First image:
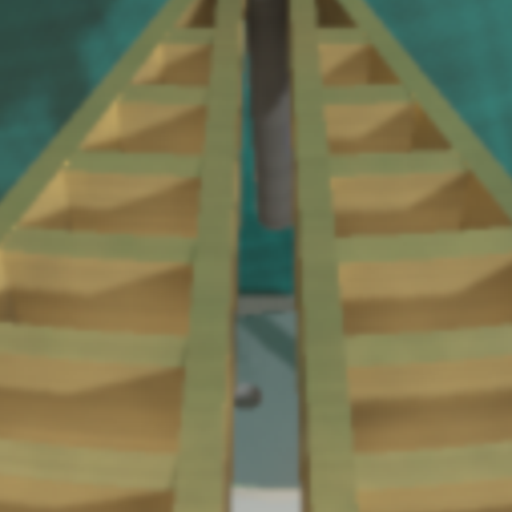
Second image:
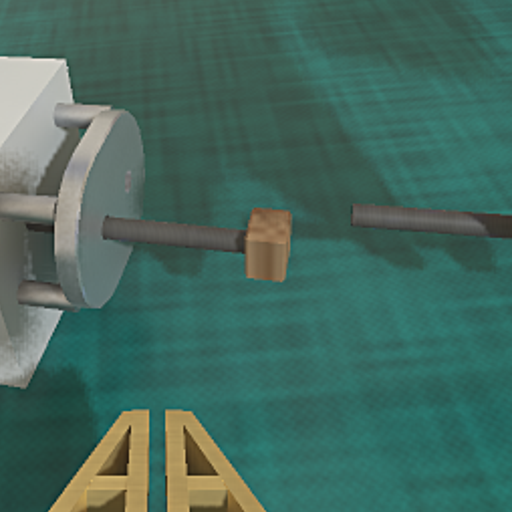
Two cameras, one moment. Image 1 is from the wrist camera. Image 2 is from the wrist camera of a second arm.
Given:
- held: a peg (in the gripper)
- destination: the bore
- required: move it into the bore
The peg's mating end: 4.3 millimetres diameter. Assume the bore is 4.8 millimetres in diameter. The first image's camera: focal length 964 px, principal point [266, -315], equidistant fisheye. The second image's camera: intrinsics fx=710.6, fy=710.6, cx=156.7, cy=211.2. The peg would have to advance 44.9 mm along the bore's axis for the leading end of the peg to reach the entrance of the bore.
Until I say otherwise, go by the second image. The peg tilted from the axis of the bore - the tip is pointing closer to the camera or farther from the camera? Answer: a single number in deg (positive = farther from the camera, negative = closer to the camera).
-2
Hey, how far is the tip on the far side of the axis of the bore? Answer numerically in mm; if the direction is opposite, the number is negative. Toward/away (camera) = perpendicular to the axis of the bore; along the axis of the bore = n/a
-3.0
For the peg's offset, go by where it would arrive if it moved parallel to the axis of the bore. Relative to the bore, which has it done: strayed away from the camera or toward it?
toward
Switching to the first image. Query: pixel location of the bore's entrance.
[246, 396]
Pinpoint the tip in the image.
[276, 217]
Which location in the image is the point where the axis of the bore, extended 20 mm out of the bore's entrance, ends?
[244, 329]
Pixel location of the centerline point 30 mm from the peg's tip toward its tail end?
[267, 23]
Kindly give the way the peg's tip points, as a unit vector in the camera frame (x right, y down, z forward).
[0.04, 0.95, 0.32]
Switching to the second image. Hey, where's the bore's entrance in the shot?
[128, 181]
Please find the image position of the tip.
[351, 214]
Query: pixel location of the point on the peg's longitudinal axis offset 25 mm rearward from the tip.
[496, 225]
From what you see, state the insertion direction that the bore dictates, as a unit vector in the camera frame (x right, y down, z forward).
[-0.96, -0.09, 0.25]
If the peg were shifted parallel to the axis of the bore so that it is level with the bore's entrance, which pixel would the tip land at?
[122, 194]
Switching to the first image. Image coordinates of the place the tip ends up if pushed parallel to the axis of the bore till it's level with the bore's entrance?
[273, 395]
